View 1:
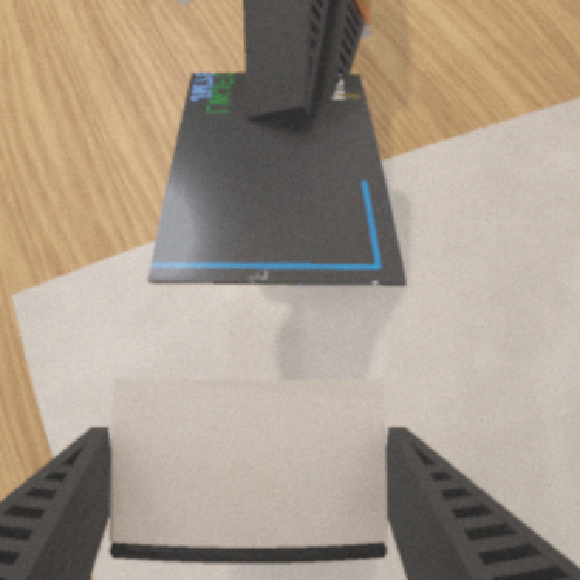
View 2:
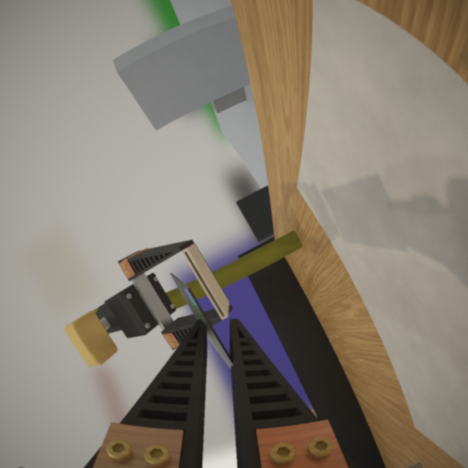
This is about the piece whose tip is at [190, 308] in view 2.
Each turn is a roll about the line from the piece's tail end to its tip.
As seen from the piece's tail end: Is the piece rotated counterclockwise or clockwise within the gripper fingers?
Counterclockwise
